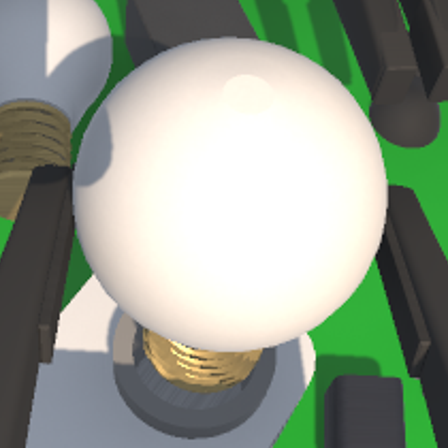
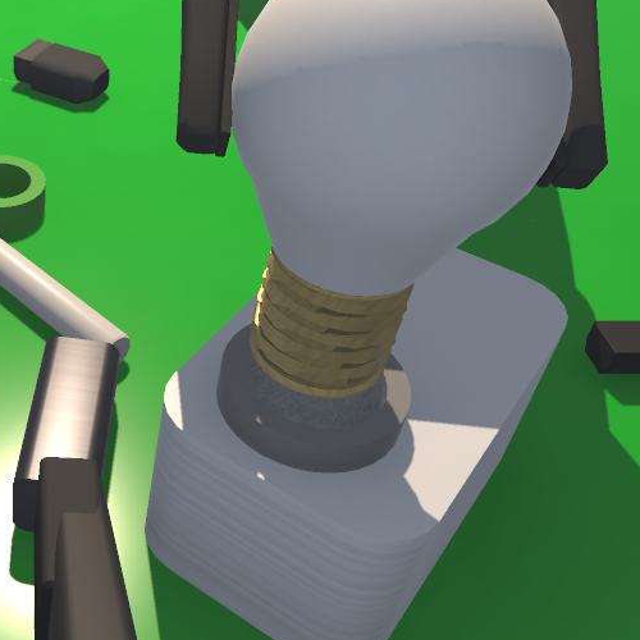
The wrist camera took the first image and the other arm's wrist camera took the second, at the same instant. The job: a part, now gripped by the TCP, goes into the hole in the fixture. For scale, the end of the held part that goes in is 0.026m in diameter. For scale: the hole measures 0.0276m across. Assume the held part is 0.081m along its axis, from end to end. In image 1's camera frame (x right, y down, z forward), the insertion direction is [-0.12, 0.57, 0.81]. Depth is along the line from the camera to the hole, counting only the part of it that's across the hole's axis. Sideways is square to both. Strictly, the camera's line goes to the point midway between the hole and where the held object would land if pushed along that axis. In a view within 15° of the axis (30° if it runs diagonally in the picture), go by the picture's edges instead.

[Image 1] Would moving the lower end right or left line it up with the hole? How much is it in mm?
1.2 mm left
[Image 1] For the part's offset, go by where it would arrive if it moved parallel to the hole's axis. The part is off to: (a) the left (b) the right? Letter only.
b
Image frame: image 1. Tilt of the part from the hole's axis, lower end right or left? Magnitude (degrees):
1° right
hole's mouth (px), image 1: (195, 350)
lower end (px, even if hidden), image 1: (202, 340)
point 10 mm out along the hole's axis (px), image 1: (199, 331)
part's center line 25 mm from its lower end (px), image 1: (212, 286)
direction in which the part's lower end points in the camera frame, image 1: [-0.11, 0.58, 0.81]
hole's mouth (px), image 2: (314, 375)
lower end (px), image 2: (314, 353)
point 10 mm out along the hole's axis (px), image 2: (324, 339)
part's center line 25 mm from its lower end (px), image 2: (344, 252)
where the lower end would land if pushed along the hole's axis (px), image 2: (308, 375)
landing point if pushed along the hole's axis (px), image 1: (200, 350)
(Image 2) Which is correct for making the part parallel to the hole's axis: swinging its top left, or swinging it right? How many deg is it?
1° left
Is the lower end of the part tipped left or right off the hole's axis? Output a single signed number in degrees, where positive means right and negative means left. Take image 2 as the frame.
-1
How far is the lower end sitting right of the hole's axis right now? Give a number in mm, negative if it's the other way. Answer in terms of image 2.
-1.1
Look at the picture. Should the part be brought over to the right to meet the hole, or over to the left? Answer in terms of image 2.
right
